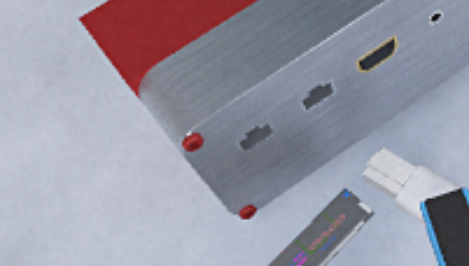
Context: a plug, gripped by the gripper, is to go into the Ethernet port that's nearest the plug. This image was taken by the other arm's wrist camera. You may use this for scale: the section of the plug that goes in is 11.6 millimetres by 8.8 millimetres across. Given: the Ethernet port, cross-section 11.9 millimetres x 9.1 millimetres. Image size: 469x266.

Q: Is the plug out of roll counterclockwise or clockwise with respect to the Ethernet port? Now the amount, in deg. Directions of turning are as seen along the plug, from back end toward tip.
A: Unclear from this view: probably between 11° clockwise and 20° counterclockwise. A closer look or another angle would help.

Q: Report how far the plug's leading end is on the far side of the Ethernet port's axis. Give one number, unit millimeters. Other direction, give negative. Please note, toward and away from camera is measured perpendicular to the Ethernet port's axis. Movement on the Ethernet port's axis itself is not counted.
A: 0.9

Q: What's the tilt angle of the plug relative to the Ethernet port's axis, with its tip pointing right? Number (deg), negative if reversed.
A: -18

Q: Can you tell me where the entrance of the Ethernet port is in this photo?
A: [318, 96]

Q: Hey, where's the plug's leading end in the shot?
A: [373, 164]

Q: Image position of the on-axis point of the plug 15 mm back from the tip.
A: [409, 185]

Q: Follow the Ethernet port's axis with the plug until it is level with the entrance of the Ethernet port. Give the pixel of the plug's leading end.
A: [318, 97]

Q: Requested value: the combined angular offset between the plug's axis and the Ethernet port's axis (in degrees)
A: 18°
